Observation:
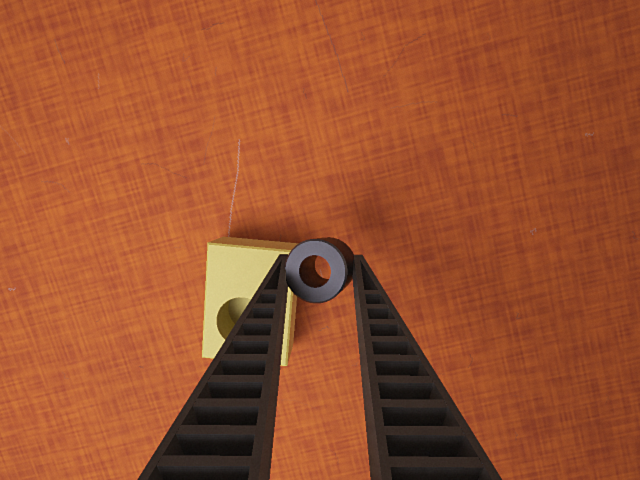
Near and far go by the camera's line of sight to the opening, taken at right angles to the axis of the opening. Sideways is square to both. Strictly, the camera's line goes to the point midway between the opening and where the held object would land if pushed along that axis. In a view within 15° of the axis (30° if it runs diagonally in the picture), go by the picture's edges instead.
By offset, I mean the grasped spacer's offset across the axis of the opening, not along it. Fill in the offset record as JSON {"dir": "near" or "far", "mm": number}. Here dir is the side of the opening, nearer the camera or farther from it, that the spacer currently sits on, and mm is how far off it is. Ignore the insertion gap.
{"dir": "near", "mm": 44}
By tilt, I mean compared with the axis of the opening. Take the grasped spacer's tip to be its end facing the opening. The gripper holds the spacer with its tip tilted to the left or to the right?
The tip is tilted to the right.
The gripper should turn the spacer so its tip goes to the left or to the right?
So the tip goes to the left.
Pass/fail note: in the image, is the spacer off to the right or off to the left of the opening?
Off to the right
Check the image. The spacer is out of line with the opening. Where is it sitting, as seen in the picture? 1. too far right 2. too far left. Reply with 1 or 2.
1
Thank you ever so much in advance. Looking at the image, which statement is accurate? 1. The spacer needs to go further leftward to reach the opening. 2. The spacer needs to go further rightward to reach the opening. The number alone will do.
1
